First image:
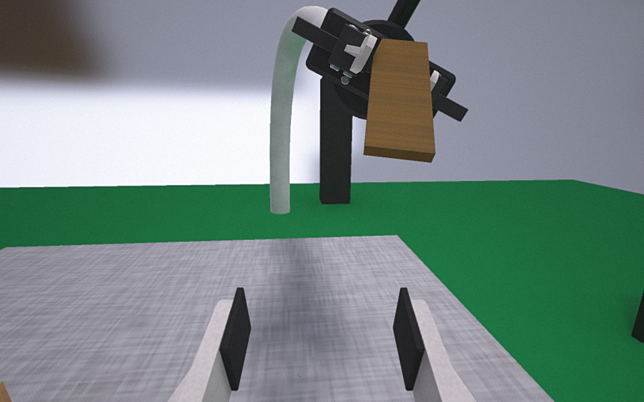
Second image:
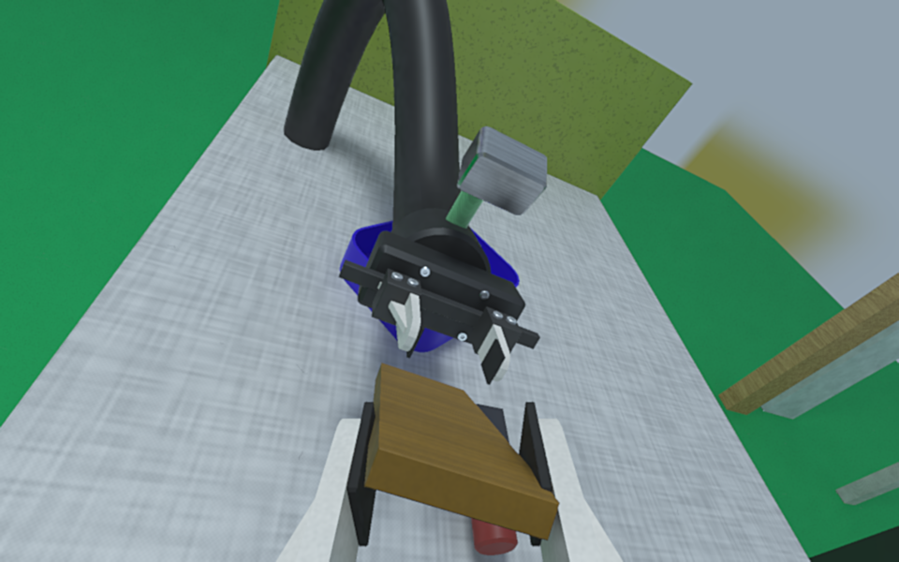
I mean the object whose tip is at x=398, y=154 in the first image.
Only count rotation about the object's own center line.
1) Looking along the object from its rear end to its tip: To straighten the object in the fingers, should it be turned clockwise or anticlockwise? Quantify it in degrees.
19.6° anticlockwise
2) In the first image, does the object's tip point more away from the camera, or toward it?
toward
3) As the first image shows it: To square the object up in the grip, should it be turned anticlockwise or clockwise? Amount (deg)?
19.6° clockwise
